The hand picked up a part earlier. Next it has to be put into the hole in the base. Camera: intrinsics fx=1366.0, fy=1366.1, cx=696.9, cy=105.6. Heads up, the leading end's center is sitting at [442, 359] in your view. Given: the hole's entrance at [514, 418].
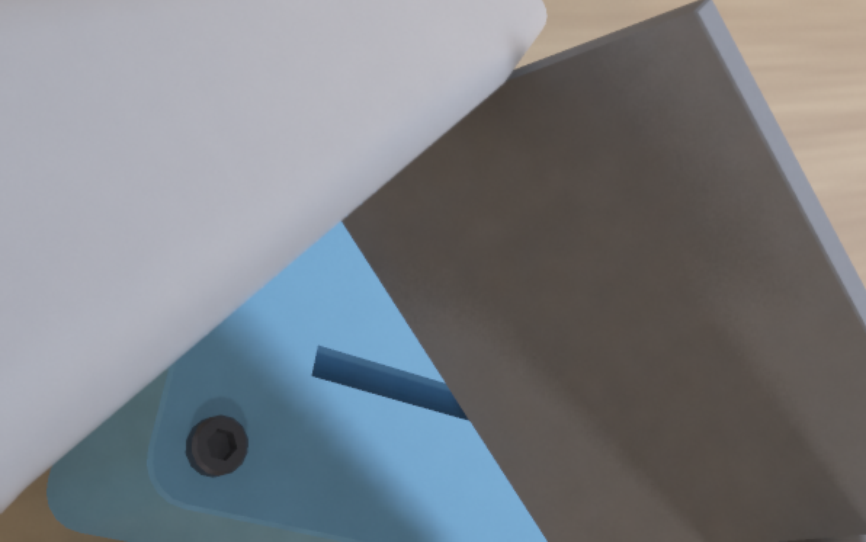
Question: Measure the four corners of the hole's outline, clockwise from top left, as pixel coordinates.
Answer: [317, 345], [680, 453], [678, 480], [311, 376]
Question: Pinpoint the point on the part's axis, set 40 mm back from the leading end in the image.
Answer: [794, 284]
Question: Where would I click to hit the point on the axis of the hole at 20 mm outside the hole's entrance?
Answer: [641, 388]
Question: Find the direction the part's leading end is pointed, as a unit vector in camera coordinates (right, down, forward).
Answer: [-0.78, 0.25, 0.57]
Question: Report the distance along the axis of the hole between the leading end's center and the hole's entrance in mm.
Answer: 9.2 mm
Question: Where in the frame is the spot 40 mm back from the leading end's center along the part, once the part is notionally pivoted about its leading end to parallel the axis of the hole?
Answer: [747, 266]
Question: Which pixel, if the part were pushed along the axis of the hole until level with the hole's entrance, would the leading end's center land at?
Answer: [389, 375]
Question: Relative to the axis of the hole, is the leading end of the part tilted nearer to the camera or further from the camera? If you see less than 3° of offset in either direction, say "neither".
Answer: nearer
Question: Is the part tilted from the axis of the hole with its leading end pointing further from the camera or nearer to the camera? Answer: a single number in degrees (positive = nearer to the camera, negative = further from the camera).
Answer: 7
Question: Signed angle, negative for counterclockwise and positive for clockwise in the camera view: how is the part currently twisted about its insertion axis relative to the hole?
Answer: 36°
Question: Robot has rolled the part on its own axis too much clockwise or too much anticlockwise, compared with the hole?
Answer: clockwise
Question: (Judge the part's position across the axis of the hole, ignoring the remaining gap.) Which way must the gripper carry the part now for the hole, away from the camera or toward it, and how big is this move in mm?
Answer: Away from the camera, 13.4 mm.
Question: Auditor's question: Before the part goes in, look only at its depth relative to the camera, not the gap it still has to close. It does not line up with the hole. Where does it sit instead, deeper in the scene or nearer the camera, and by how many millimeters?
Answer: Nearer the camera, 13.4 mm
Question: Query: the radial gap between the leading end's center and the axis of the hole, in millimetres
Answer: 15.3 mm
